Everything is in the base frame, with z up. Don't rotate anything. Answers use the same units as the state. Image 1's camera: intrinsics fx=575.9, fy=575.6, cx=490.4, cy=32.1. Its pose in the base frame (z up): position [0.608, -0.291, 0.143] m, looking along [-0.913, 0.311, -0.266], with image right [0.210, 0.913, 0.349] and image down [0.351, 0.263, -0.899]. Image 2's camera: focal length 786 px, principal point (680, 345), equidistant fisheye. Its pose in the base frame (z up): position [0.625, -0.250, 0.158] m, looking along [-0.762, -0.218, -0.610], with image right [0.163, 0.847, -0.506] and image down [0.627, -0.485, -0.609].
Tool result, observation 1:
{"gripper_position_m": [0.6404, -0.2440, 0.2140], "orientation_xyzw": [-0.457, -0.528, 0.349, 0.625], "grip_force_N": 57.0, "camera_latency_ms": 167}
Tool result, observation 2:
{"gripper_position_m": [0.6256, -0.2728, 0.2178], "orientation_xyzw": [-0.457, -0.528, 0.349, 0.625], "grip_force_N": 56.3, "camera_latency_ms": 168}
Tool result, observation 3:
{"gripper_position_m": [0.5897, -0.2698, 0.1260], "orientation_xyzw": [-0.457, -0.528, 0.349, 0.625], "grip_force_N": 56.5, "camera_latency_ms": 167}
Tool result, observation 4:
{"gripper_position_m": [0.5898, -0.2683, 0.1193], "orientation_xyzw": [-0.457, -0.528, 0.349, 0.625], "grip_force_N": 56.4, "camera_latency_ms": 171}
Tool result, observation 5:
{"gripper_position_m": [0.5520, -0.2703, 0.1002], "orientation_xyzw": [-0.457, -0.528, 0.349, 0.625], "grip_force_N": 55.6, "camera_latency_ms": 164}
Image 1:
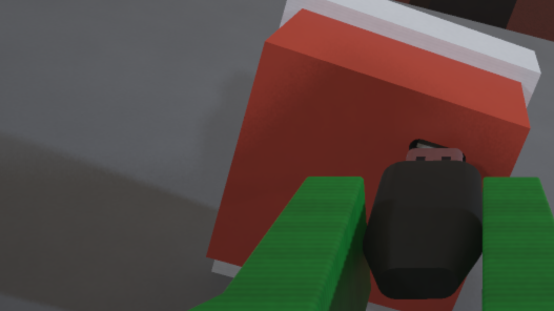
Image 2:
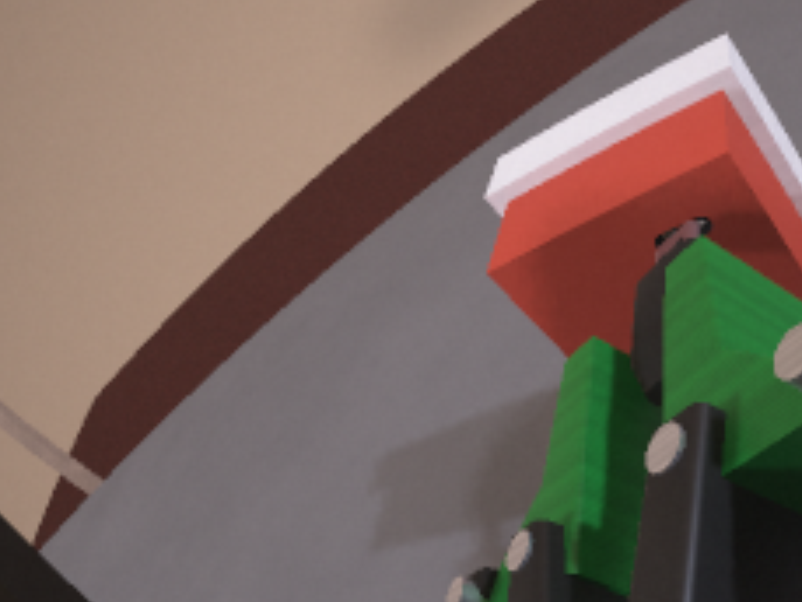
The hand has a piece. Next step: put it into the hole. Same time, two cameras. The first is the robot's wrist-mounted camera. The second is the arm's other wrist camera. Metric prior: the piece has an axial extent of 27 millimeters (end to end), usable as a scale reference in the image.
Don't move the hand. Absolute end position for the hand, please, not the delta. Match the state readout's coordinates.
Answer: [0.5520, -0.2703, 0.1002]

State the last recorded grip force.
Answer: 55.6 N

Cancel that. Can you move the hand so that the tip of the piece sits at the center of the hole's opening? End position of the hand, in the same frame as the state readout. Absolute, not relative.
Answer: [0.5504, -0.2695, 0.0995]

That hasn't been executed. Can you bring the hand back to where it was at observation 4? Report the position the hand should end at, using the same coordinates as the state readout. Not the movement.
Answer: [0.5898, -0.2683, 0.1193]
